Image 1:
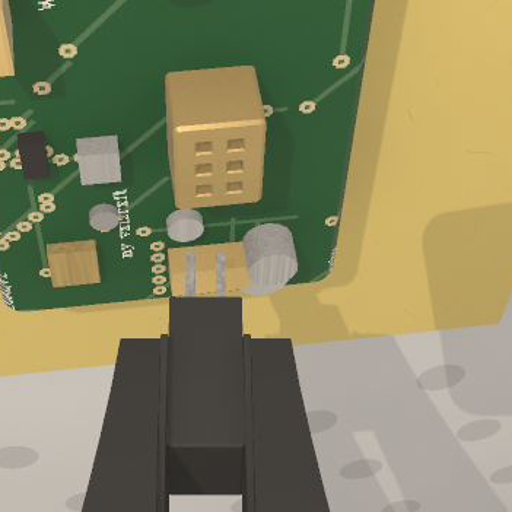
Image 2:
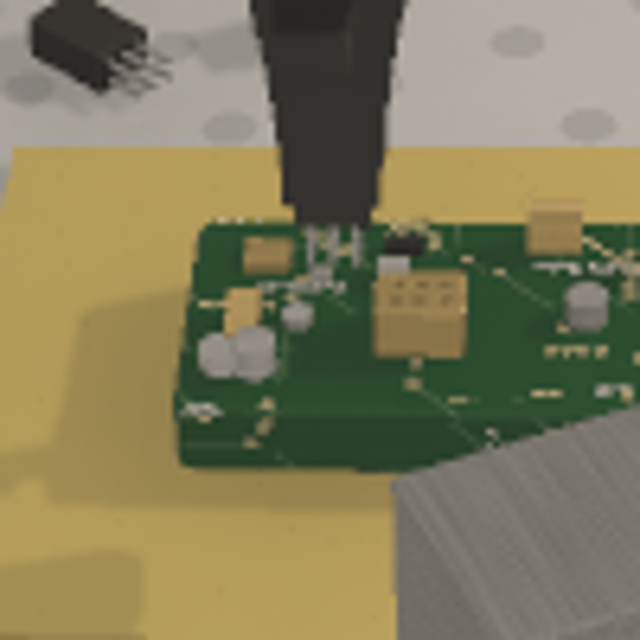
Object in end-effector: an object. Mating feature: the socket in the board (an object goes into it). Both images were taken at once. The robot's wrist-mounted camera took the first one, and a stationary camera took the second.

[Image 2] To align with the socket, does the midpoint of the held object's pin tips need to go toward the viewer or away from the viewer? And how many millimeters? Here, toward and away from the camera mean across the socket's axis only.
Toward, 3.1 mm
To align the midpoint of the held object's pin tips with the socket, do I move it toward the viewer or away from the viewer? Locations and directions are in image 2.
Toward
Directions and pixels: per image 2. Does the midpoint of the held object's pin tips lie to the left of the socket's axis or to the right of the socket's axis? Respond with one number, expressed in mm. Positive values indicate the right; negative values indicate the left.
-12.7
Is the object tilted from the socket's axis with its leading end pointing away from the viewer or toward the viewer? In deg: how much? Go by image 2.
Toward, 7°
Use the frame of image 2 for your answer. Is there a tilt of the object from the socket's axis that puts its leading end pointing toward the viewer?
Yes
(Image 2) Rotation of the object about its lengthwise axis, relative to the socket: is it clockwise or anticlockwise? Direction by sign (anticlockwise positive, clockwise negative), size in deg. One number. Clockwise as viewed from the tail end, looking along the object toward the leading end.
0
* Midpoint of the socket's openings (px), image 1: [219, 168]
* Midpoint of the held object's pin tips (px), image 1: [205, 272]
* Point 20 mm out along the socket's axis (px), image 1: [245, 316]
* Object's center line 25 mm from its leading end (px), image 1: [205, 459]
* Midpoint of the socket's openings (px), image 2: [420, 291]
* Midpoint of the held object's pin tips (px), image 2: [334, 258]
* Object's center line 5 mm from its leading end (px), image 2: [333, 230]
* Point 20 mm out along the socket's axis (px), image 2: [417, 186]
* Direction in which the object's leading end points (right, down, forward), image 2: [0.07, 0.81, 0.58]
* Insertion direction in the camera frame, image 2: [0.11, 0.73, 0.67]
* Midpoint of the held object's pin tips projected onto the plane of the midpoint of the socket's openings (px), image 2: [335, 282]
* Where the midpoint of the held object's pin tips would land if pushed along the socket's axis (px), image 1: [200, 242]
